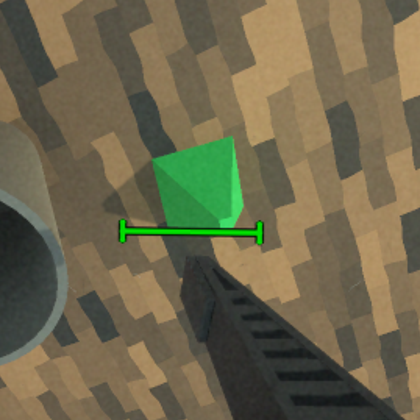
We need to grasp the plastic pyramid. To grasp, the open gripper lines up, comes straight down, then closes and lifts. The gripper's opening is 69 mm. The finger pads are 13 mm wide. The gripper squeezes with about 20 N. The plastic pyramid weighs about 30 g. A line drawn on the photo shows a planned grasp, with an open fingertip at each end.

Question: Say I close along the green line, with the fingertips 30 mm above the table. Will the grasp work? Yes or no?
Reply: No
